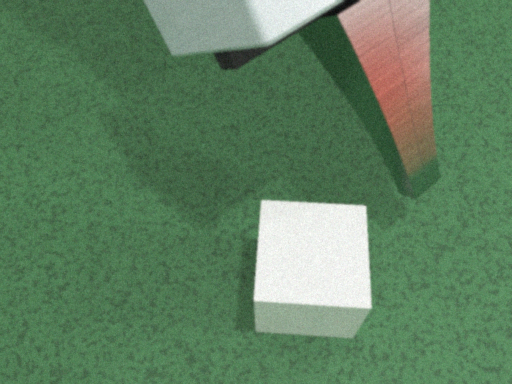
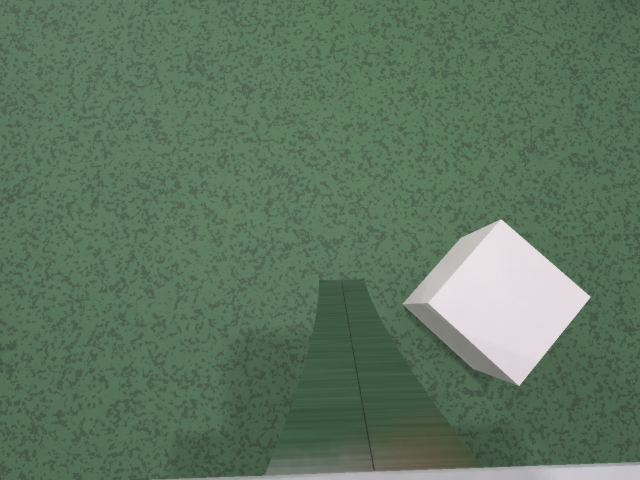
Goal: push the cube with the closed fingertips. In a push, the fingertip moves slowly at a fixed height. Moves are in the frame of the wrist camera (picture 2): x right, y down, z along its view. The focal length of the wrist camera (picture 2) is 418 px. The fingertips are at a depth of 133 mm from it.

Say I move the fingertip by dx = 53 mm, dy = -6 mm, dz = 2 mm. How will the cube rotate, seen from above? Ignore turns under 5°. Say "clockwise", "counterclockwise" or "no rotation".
clockwise
